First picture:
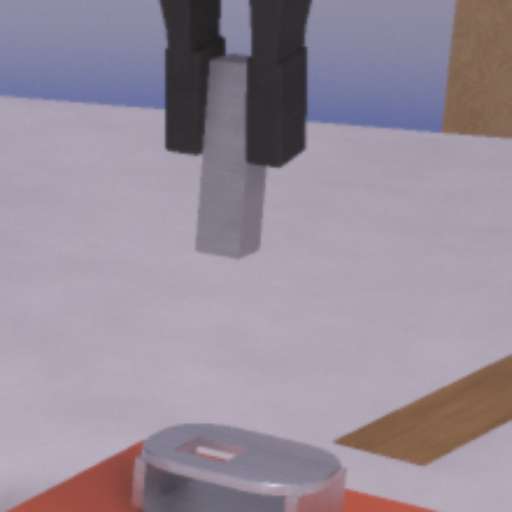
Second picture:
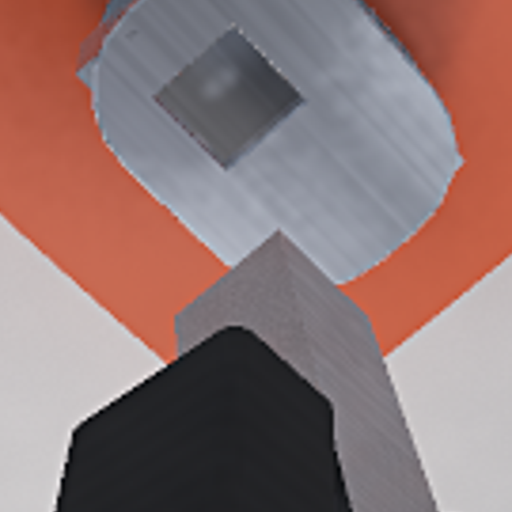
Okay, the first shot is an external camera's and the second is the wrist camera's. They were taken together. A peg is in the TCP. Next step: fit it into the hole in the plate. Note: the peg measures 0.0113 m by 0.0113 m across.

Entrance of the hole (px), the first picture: (211, 448)
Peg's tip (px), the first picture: (227, 250)
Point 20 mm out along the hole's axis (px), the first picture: (218, 372)
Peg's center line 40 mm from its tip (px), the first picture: (240, 89)
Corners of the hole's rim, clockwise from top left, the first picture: (175, 449), (200, 436), (247, 447), (224, 460)
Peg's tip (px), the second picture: (272, 316)
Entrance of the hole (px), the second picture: (230, 99)
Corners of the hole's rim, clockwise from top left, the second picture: (154, 97), (234, 26), (305, 101), (226, 168)
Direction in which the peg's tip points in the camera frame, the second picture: [-0.11, -0.28, 0.95]
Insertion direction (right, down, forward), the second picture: [-0.11, -0.28, 0.95]
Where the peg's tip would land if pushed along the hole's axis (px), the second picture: (226, 102)
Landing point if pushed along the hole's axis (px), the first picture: (210, 449)
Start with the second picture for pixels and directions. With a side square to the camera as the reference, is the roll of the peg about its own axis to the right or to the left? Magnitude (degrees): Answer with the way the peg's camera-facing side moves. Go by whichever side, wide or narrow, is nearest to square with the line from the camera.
Left, 31 degrees
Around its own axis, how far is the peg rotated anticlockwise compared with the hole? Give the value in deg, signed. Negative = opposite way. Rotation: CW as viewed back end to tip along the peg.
0
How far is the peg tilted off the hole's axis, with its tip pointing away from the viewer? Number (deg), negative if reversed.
0
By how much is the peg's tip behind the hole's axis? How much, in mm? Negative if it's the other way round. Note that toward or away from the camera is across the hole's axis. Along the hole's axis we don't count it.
+0.3
